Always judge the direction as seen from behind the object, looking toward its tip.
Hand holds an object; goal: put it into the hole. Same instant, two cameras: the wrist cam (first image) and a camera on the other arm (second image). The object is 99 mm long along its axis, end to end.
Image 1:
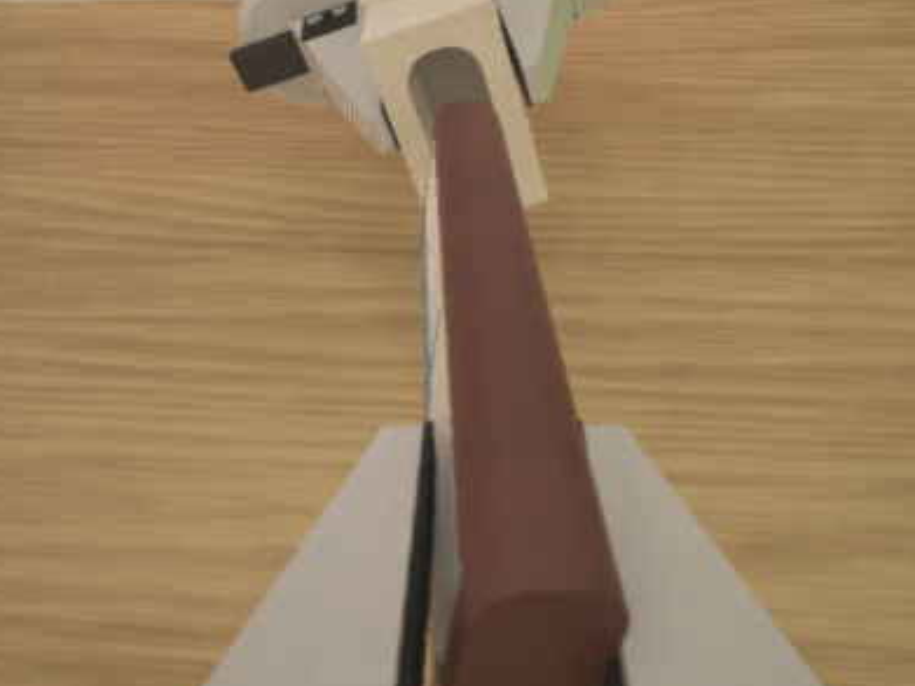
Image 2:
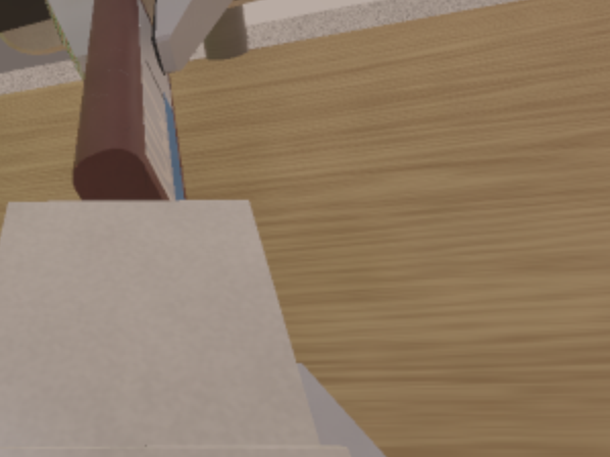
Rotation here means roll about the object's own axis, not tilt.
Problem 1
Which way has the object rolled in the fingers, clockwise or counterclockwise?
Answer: clockwise
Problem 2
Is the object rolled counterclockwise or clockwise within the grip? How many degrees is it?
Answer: clockwise, 9°
